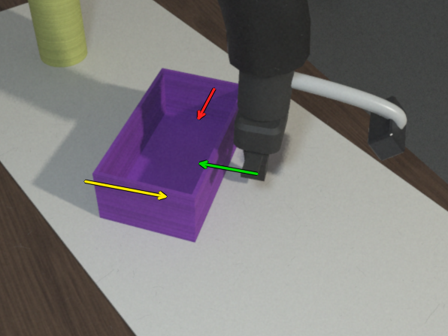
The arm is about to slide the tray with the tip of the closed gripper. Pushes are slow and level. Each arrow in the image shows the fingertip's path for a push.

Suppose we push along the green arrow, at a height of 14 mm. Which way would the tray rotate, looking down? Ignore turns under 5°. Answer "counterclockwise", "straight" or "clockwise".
straight
